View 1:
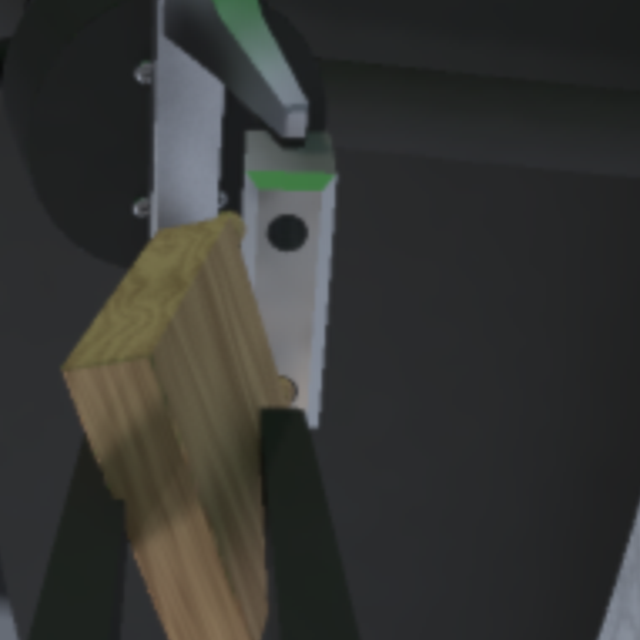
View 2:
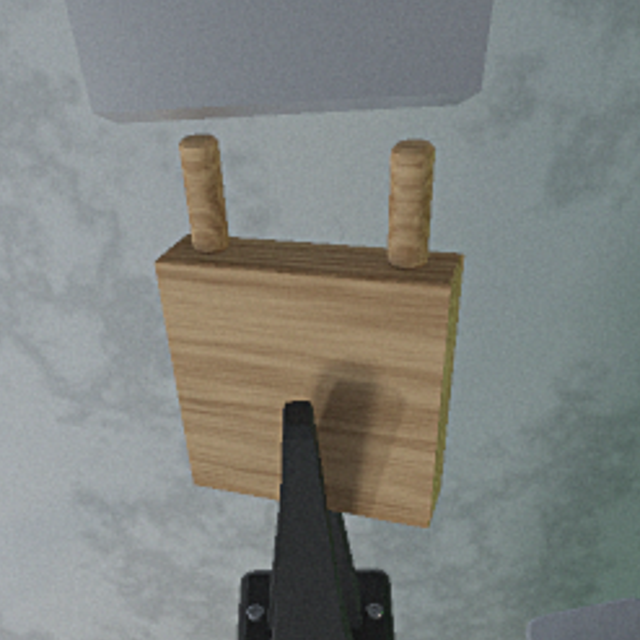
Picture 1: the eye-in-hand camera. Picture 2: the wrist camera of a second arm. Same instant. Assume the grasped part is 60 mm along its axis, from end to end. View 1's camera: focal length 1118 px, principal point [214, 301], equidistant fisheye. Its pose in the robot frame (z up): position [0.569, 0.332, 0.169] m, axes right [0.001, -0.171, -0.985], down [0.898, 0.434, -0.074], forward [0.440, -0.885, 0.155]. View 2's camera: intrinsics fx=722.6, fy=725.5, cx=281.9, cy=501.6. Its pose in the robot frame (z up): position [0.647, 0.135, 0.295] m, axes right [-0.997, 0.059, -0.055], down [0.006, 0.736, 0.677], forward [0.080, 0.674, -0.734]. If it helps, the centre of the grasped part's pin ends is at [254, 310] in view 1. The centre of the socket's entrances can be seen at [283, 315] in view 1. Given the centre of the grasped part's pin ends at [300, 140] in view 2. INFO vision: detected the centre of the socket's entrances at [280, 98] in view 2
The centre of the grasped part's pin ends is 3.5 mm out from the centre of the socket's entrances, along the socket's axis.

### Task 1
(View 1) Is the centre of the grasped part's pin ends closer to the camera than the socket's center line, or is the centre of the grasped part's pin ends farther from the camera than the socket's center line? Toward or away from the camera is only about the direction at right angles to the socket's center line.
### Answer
Closer
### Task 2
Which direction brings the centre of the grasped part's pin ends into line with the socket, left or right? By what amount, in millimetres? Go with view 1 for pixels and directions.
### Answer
Right, 4.8 mm
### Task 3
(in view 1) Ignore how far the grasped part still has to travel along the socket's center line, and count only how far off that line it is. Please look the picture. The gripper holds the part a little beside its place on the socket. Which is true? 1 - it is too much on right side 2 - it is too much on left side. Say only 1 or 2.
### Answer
2
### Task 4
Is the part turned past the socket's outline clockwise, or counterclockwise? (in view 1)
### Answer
counterclockwise
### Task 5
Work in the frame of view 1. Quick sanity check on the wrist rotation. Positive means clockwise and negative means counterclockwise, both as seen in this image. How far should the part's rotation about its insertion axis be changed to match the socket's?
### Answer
18°
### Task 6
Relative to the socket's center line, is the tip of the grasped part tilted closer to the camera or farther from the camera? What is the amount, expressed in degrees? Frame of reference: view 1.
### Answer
Farther, 1 degree
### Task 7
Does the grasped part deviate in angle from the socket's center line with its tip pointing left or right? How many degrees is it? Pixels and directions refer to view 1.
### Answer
Right, 10 degrees
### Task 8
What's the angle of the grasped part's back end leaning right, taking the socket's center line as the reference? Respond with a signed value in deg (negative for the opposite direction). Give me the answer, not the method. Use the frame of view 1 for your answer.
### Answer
-10
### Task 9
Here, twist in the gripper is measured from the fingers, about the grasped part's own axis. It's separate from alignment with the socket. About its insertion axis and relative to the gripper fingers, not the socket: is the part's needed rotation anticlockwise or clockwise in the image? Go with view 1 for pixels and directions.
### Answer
clockwise
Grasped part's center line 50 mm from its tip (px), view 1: [183, 476]
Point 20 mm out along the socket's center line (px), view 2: [288, 235]
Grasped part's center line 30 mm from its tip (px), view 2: [309, 343]
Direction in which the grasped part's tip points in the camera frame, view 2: [-0.06, -0.77, -0.64]
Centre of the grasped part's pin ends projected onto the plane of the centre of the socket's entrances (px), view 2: [299, 113]
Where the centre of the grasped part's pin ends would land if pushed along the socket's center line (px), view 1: [255, 300]
